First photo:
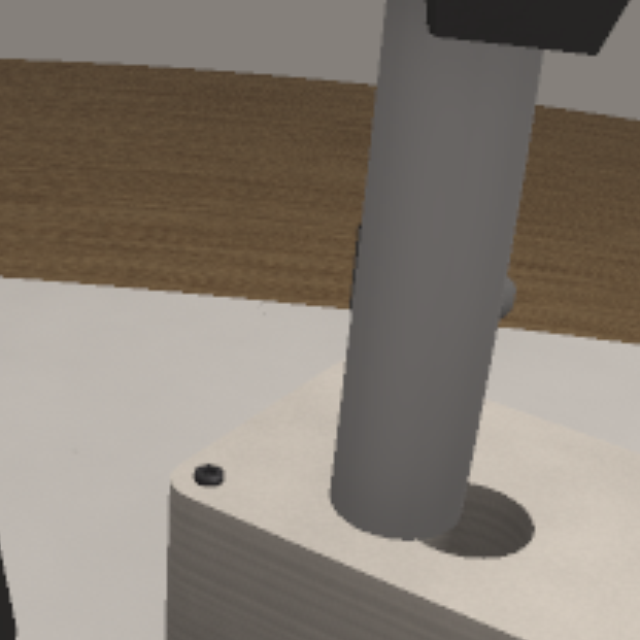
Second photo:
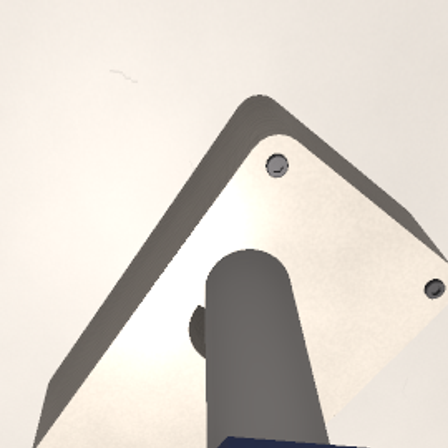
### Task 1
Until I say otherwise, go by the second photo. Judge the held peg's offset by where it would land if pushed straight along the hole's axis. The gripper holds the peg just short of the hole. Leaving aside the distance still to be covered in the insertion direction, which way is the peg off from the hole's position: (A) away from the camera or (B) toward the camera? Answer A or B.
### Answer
B
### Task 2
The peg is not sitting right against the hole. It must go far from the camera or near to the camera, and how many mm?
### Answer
Far from the camera, by 8.6 mm.
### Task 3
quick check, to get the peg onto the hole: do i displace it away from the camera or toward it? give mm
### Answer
away from the camera, 8.6 mm
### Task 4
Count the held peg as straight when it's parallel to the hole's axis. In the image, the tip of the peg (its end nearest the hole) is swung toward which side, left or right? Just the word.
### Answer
right
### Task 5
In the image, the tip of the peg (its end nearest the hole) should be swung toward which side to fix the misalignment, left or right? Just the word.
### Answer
left
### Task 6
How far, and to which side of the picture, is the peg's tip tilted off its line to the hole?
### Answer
2° to the right
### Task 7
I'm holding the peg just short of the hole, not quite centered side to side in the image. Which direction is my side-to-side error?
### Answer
Rightward.
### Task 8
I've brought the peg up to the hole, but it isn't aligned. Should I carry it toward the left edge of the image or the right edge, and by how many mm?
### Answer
The left edge, 4.9 mm
